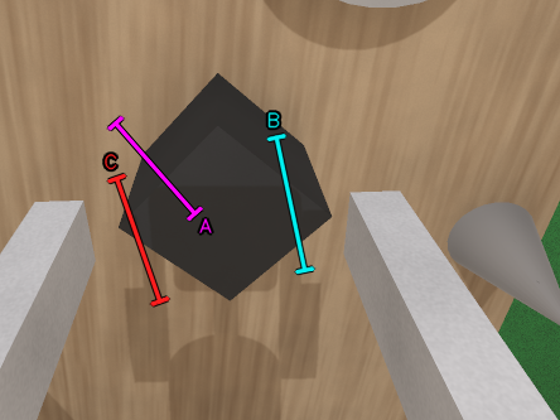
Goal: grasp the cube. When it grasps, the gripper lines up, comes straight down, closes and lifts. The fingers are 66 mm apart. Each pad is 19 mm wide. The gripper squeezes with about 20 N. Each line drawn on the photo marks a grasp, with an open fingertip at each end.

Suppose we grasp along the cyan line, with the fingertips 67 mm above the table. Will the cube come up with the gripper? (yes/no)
no
